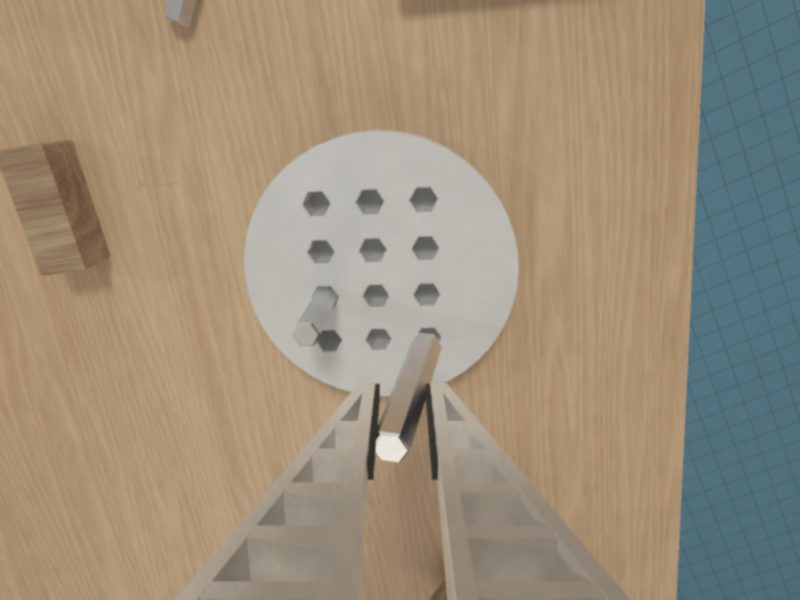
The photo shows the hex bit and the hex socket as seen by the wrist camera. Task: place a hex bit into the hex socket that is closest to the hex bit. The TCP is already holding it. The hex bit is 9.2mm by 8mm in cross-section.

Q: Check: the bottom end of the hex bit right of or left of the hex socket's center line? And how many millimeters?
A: 0 mm

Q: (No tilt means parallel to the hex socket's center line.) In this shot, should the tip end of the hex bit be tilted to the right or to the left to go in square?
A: It should be tilted to the left.

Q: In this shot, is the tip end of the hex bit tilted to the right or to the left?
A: It's tilted to the right.

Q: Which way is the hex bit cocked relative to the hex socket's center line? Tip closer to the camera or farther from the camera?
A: Closer

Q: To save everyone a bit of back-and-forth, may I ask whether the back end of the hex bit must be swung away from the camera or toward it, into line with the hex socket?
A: Toward
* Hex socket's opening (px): (427, 295)
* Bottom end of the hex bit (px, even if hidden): (426, 344)
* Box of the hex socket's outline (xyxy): [414, 283, 439, 306]
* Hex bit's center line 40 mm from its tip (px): (395, 430)
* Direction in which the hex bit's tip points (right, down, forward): [0.22, -0.42, 0.88]
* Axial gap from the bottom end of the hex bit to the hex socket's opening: 45 mm
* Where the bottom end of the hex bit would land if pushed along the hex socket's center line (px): (427, 294)
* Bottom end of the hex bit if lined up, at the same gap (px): (426, 345)
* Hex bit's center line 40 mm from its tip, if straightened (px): (425, 416)
